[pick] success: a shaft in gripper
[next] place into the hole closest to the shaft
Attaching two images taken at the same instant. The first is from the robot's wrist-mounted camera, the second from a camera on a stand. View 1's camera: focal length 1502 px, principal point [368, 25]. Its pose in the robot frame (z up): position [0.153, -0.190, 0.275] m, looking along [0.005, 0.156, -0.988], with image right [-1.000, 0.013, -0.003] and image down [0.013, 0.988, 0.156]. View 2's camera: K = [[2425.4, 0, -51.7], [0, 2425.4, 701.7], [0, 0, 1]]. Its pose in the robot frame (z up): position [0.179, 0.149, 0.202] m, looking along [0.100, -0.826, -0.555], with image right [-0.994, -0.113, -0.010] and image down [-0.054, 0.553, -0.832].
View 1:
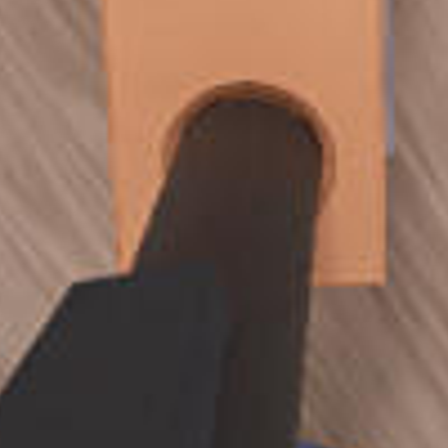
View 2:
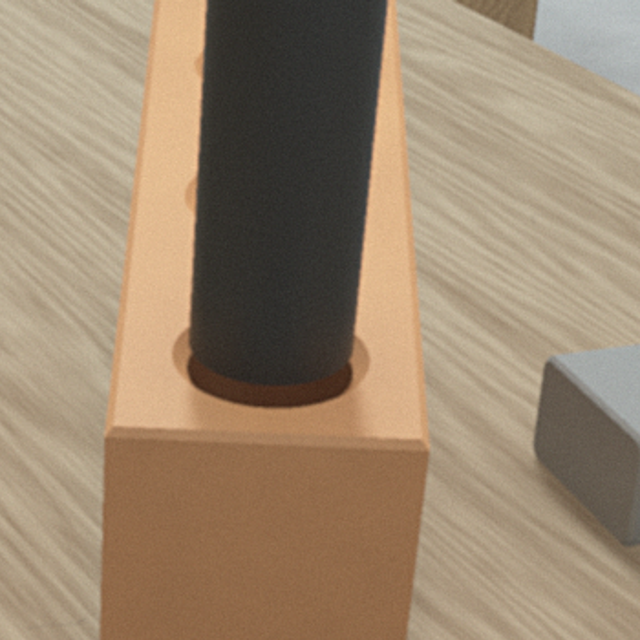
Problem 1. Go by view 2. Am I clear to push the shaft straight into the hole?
Yes. It's lined up and straight, so guide it straight in.
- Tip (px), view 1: [247, 169]
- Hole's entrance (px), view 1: [249, 165]
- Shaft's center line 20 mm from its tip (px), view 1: [235, 221]
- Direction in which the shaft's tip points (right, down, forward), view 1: [0.00, -0.24, 0.97]
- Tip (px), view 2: [270, 343]
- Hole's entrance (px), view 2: [270, 356]
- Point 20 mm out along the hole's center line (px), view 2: [280, 215]
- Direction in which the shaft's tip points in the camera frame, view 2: [0.02, 0.78, 0.63]
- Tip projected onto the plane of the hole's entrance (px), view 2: [269, 355]
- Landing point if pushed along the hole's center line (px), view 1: [248, 165]
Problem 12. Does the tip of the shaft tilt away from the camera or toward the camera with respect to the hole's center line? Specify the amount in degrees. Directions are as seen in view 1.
0°
